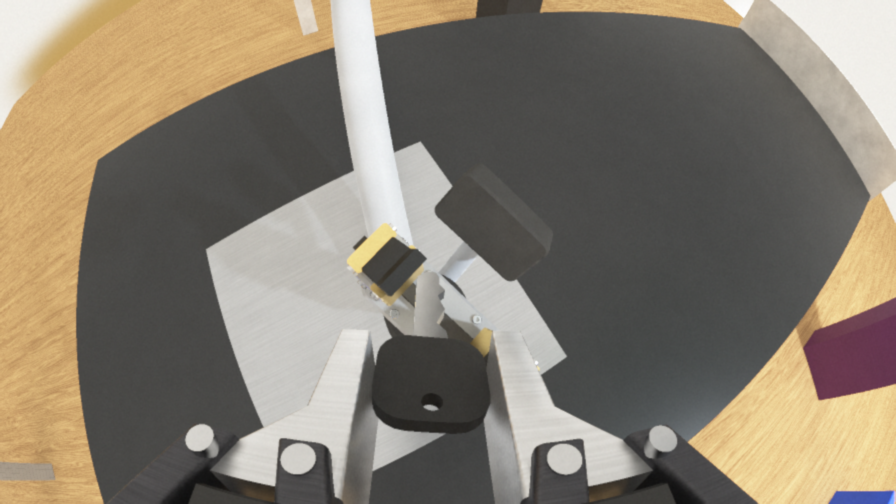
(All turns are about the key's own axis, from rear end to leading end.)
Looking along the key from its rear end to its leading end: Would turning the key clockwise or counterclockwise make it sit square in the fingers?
counterclockwise
